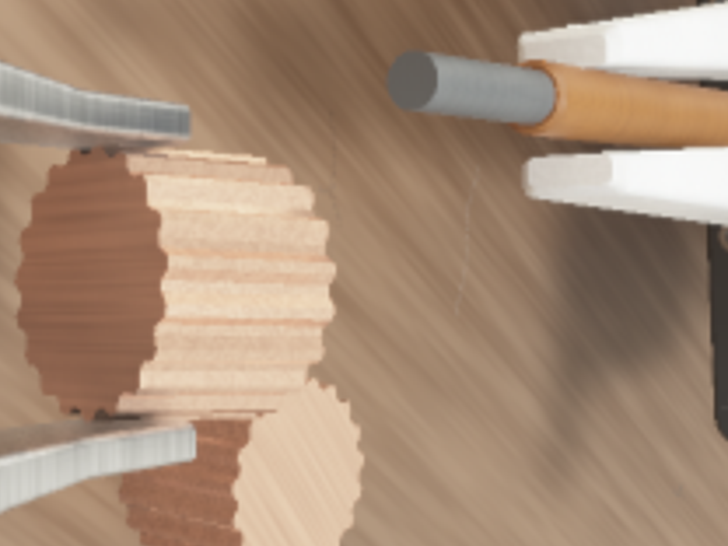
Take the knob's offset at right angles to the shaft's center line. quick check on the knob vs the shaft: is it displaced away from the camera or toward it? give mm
away from the camera, 12.6 mm
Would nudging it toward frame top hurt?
No
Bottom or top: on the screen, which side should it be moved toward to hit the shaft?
top
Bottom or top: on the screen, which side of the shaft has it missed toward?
bottom
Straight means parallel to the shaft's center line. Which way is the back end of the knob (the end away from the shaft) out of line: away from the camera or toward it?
Away from the camera
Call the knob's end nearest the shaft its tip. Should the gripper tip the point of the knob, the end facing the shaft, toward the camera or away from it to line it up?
Away from it
